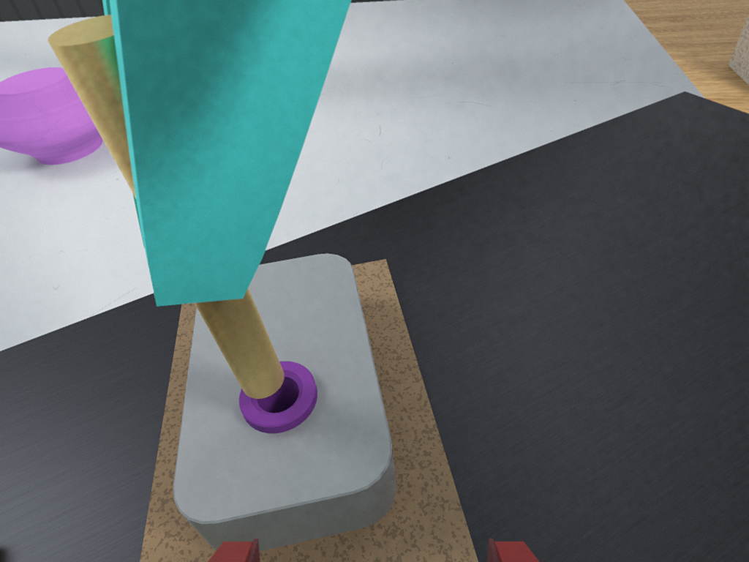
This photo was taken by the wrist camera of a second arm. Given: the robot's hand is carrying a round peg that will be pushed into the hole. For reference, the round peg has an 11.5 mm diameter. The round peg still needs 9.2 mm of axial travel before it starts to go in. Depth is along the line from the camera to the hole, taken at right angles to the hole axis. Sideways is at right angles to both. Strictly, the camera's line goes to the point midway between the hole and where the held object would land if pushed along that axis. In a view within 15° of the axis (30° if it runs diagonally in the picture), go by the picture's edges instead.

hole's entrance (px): [277, 391]
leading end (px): [262, 379]
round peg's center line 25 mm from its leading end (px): [234, 320]
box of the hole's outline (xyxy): [255, 373, 298, 410]
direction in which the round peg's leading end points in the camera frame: [0.10, 0.69, 0.71]
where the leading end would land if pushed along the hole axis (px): [270, 398]
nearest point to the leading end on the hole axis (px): [269, 372]
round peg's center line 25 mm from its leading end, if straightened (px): [237, 316]
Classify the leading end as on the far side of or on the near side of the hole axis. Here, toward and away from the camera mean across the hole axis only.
near side
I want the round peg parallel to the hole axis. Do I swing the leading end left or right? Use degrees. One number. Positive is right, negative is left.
-2
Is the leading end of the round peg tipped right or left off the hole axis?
right
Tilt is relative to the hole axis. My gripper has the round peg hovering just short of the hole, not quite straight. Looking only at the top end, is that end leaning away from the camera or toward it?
Toward the camera.
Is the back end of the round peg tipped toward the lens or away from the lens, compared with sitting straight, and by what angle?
Toward the lens, 2°
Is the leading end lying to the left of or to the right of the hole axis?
left
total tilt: 3°
